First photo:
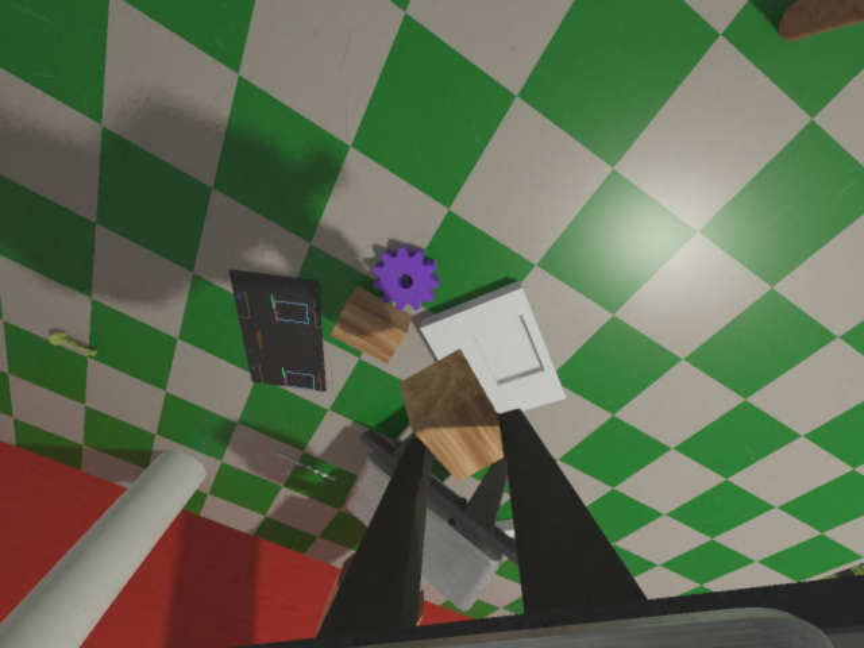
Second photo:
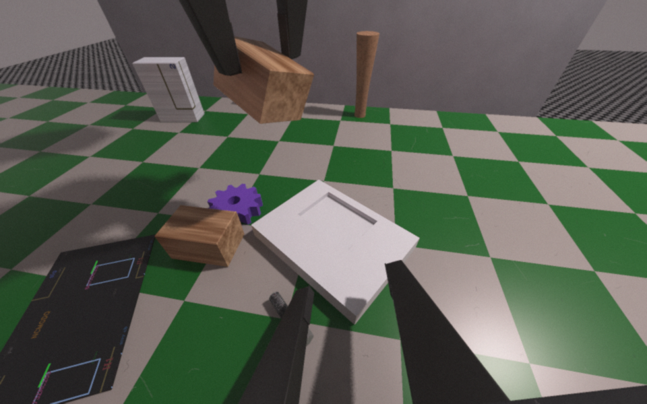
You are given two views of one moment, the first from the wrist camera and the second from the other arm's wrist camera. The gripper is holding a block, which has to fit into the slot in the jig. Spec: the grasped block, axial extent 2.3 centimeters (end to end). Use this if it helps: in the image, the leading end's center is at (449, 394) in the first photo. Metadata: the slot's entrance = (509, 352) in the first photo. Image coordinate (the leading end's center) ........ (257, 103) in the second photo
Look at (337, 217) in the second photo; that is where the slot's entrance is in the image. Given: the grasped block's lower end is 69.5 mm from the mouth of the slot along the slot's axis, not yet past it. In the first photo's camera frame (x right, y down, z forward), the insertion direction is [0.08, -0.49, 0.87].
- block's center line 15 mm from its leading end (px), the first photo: (462, 424)
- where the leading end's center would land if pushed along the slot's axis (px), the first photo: (453, 312)
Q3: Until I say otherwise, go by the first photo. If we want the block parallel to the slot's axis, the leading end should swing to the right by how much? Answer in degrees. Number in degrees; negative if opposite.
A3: 19
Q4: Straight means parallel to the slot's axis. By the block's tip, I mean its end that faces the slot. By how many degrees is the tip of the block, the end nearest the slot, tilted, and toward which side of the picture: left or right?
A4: 19° to the left
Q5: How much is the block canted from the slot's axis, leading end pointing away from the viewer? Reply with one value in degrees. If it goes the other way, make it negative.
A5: -7
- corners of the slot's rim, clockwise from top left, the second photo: (297, 214), (328, 191), (377, 221), (347, 250)
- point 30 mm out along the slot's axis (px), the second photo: (338, 181)
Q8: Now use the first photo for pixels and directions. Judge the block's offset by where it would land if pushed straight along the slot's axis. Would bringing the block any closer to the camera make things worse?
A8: Yes
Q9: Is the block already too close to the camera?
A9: Yes
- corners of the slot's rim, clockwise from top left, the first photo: (471, 333), (521, 314), (545, 370), (497, 385)
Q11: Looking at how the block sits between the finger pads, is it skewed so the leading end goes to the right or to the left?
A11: left
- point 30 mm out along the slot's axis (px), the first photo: (516, 384)
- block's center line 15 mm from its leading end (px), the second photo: (263, 71)
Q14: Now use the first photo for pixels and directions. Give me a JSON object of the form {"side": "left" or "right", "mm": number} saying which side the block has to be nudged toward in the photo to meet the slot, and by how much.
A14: {"side": "right", "mm": 29.3}
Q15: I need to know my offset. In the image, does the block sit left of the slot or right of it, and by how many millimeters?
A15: Left of it, 29.3 mm
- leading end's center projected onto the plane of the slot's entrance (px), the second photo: (277, 205)
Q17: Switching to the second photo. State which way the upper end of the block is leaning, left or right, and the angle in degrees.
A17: Right, 20 degrees
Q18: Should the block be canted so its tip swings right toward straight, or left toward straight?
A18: Right
